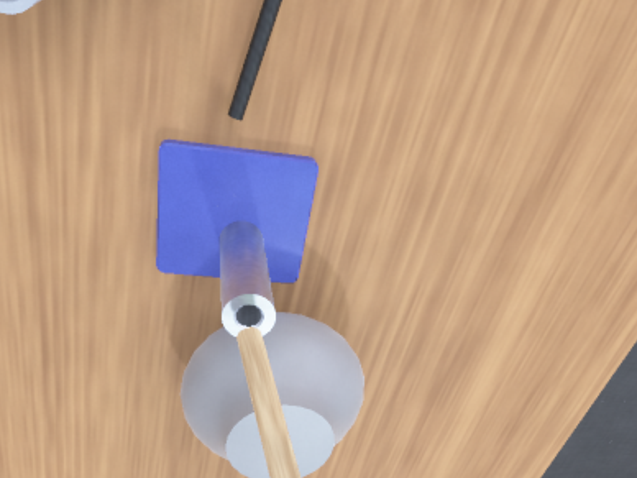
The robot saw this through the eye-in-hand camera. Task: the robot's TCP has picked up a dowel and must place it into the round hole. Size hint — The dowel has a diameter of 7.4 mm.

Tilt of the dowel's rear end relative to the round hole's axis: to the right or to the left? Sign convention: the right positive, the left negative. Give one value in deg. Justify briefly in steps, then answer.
Tip at [248, 334]
30 mm back along its center line: [270, 419]
If it were straight, that would be at [255, 402]
The difference has a component of 13.4 px to the right
At about 3.89 px/mm, that's 13.4 / 3.89 = 3.4 mm
Its rear end leans asin(3.4 / 30) = 7° that way, so its tip points to the left
So: 7
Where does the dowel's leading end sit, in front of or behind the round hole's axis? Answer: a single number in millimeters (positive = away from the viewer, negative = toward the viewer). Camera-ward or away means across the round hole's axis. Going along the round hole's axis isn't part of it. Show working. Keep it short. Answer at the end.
Tip at [248, 334], round hole at [248, 317]
Gap along the axis ≈ 6.8 mm
Pushed straight in, it lands at [247, 321]
Its miss has a component of 4.2 px away from the viewer
Scale that way ≈ 2.8 px/mm
Offset = 4.2 / 2.8 = 1.5 mm
So: 1.5
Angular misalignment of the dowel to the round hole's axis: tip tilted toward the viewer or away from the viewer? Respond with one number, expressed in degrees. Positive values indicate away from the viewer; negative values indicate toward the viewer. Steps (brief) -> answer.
If it were straight, the dowel would be seen about 35° from end-on
It's seen about 49° from end-on
Its rear end leans 49 - 35 = 14° away from the viewer, so its tip points toward the viewer
So: -14
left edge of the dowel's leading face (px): [238, 336]
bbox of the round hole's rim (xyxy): [236, 306, 261, 327]
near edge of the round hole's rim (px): [247, 306]
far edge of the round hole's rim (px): [250, 327]
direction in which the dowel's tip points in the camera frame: [-0.22, -0.78, 0.58]
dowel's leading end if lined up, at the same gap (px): [250, 330]
